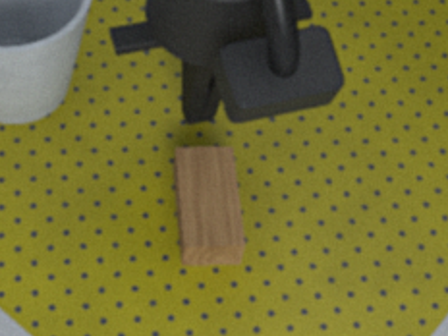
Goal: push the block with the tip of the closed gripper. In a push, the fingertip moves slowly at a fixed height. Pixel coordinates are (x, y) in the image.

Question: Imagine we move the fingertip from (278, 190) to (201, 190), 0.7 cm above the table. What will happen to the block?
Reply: It slides, and turns counterclockwise by about 35° (seen from above).

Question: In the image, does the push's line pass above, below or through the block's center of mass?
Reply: Above it

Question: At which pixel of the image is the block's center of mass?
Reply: (207, 205)

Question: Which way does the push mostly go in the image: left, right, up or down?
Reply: left
